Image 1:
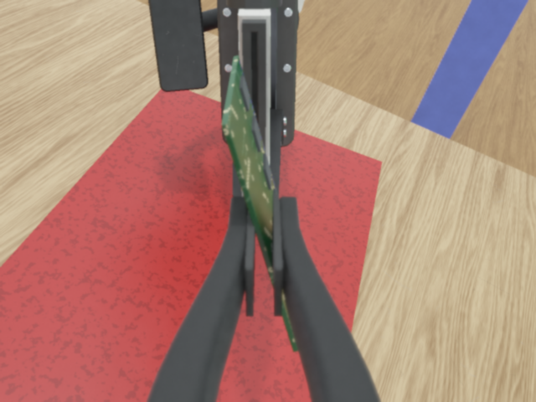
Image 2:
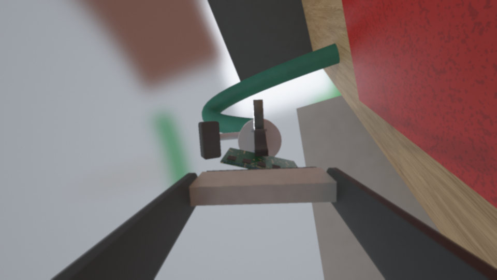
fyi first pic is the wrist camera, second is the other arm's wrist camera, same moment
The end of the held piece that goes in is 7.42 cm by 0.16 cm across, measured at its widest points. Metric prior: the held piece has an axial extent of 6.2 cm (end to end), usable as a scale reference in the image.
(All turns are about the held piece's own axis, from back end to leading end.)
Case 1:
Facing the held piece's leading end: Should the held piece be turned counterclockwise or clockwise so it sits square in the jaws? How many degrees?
15° counterclockwise

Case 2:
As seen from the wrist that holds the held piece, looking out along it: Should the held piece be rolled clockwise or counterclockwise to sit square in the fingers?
Clockwise

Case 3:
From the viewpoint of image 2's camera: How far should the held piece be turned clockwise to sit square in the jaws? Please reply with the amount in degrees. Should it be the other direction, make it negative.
-15

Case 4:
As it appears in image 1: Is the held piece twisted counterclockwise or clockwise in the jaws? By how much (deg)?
15° counterclockwise
